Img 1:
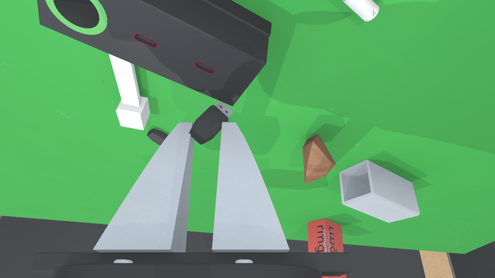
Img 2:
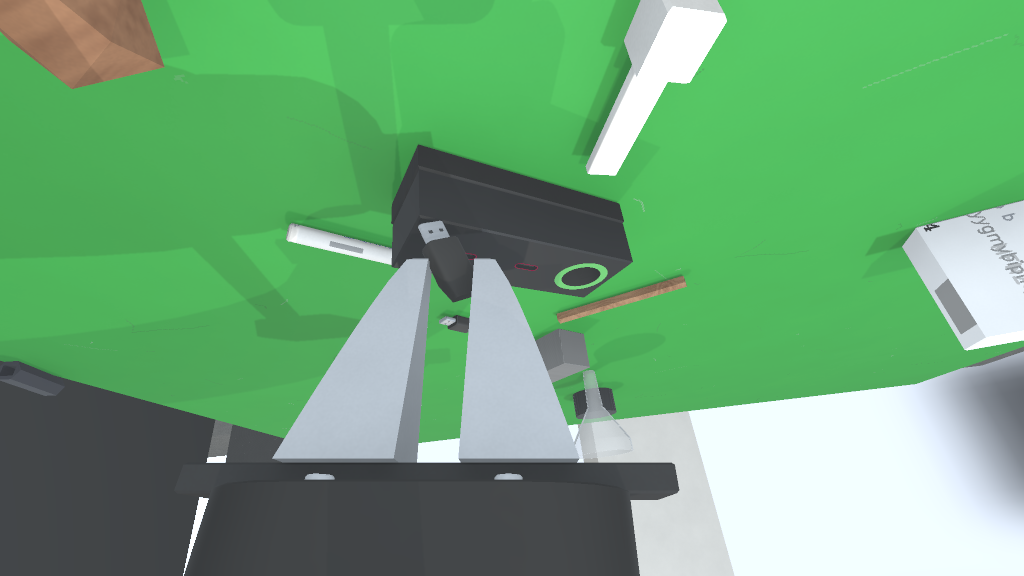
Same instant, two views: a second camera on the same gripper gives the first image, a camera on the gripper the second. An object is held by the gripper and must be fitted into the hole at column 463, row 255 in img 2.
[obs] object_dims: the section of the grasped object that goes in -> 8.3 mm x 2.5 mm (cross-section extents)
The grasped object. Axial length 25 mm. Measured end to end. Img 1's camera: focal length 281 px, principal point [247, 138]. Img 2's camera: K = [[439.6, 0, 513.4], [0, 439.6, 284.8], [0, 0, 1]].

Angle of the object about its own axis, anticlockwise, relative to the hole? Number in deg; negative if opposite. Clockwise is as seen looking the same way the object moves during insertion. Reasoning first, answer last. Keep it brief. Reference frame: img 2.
Across its tip, its midline runs from [418, 225] to [441, 221]
Matched to the hole, that would run from [417, 226] to [441, 221]
So it's rolled about 2° clockwise
Final answer: -2
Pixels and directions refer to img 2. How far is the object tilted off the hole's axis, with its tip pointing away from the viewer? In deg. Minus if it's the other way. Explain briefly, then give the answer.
If it were straight, the object would be seen about 54° from end-on
It's seen about 66° from end-on
Its rear end leans 66 - 54 = 12° away from the viewer, so its tip points toward the viewer
Final answer: -12
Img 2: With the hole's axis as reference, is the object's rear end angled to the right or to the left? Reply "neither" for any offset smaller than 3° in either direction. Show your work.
Tip at [429, 223]
20 mm back along its center line: [457, 281]
If it were straight, that would be at [430, 281]
The difference has a component of 26.7 px to the right
At about 3.52 px/mm, that's 26.7 / 3.52 = 7.6 mm
Its rear end leans asin(7.6 / 20) = 22° that way, so its tip points to the left
Final answer: right
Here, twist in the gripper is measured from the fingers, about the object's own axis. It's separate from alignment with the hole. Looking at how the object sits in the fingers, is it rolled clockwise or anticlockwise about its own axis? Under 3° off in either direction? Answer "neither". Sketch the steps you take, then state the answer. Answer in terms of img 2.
Across its tip, its midline runs from [418, 225] to [441, 221]
Square in the fingers, that would run from [417, 229] to [442, 218]
So it's rolled about 34° clockwise
Final answer: clockwise
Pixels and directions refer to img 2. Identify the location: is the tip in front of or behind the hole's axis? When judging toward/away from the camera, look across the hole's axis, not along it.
in front
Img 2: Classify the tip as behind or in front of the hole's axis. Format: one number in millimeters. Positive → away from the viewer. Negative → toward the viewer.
-21.5
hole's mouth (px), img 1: [204, 68]
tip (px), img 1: [226, 107]
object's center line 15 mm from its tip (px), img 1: [209, 124]
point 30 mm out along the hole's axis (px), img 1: [189, 122]
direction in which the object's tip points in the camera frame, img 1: [0.45, -0.59, 0.67]
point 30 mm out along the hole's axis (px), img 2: [468, 335]
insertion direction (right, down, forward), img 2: [-0.10, -0.88, 0.46]
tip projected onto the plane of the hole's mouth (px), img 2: [429, 219]
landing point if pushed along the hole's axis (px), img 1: [226, 104]
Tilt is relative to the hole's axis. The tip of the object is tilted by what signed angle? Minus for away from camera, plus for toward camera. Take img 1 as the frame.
-8°
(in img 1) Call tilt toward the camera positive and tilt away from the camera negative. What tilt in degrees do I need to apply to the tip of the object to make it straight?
+8°
